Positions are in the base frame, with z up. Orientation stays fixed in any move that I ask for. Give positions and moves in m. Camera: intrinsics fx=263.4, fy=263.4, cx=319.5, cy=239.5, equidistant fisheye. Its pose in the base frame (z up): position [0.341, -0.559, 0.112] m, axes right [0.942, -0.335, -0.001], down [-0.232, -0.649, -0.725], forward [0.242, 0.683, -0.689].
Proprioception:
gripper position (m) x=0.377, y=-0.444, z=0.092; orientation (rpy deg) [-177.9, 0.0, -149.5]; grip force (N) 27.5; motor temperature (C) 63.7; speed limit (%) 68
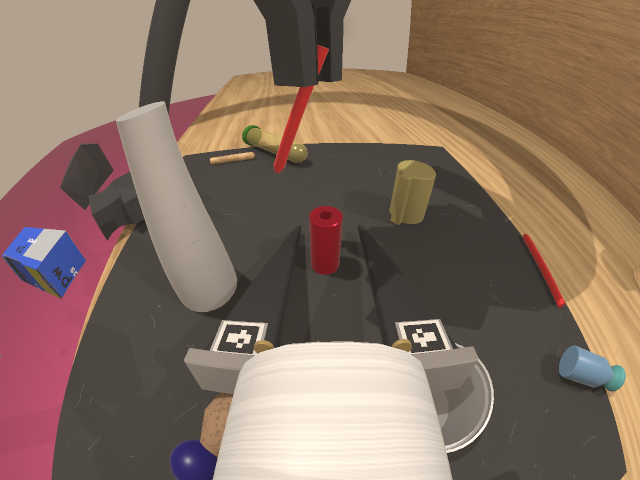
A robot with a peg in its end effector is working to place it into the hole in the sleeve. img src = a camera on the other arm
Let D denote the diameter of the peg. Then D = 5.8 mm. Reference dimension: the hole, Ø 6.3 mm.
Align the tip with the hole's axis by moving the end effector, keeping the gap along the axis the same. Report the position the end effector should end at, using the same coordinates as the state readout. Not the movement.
x=0.393, y=-0.474, z=0.092
